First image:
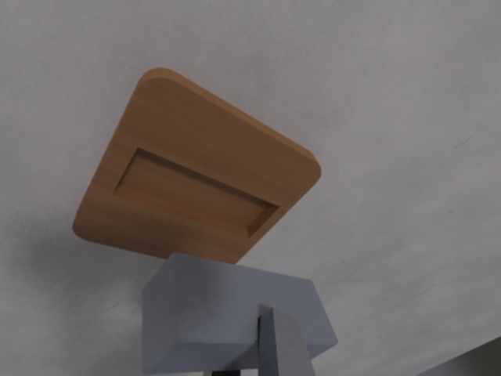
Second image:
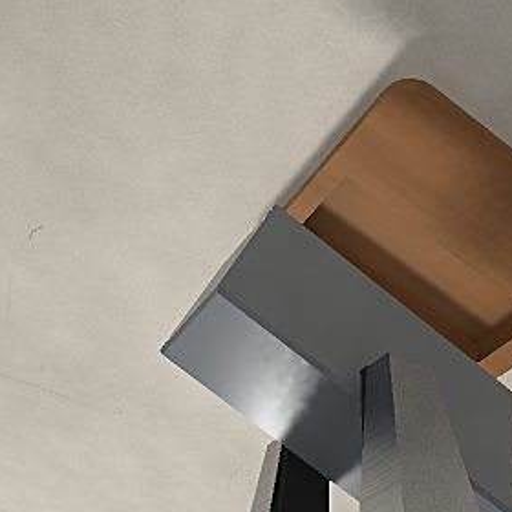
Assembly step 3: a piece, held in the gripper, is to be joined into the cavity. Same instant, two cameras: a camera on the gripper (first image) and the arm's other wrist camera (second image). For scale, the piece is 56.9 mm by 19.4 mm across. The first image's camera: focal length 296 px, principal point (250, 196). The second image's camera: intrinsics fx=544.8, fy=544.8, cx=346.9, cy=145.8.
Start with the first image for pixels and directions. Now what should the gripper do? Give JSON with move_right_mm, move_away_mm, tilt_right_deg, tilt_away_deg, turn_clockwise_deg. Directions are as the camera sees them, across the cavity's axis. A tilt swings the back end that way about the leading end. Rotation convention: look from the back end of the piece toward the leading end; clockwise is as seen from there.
{"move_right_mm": -7.5, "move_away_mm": -11.7, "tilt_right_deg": -3, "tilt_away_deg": -2, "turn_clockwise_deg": -1}
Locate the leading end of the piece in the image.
(236, 282)
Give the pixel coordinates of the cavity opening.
(203, 201)
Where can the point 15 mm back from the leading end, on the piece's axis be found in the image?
(246, 326)
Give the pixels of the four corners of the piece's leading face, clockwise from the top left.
(173, 252), (308, 279), (278, 303), (145, 286)
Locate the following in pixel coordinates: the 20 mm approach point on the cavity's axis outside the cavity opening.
(207, 242)
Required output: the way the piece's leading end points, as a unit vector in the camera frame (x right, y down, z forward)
[-0.24, -0.69, 0.68]
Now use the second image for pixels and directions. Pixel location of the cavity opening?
(416, 275)
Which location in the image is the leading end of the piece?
(367, 325)
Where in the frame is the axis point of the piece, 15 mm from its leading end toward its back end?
(348, 388)
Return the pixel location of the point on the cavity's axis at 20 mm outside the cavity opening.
(409, 337)
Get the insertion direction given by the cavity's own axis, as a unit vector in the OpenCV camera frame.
[0.19, -0.45, 0.87]
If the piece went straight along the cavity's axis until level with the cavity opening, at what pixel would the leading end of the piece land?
(386, 233)
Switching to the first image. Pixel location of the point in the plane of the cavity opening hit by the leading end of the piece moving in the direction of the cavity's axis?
(225, 219)
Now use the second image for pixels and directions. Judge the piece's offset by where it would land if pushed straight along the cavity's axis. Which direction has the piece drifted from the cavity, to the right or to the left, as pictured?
It has drifted to the left.
